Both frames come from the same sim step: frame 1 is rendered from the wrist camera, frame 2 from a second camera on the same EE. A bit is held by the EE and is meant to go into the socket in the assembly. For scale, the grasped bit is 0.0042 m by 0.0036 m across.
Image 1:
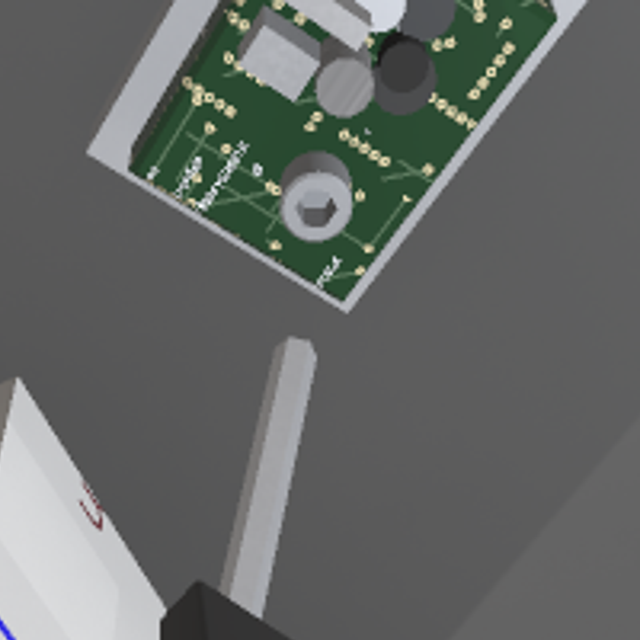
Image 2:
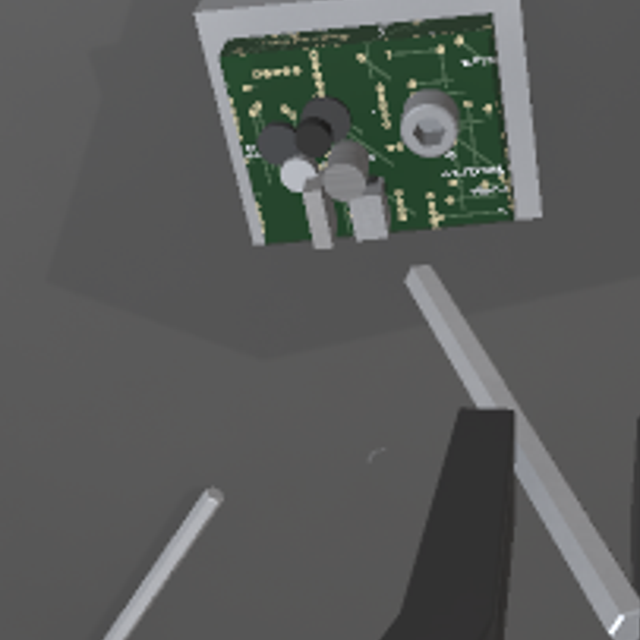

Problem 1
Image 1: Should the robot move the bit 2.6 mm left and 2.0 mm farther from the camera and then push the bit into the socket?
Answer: No. That move goes the wrong way. Swing the bit's rear end 10° right and 15° closer to the camera, pivoting on its tip. Twist it 6° counterclockwise, as seen from its rear end. Move the bit 2.6 mm right and 2.0 mm farther from the camera. Then push it straight in.
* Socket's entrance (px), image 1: (316, 208)
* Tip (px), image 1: (296, 350)
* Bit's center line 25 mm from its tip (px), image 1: (251, 552)
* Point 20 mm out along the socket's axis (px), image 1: (319, 291)
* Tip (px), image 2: (420, 277)
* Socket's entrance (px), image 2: (429, 132)
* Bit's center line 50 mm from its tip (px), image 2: (570, 524)
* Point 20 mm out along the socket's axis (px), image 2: (423, 195)
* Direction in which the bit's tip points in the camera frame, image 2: [-0.36, -0.50, 0.79]
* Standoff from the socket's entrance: 35.6 mm
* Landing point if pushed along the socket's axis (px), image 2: (432, 153)
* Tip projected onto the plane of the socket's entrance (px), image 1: (293, 193)
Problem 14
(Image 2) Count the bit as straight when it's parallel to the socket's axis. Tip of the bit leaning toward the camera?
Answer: No
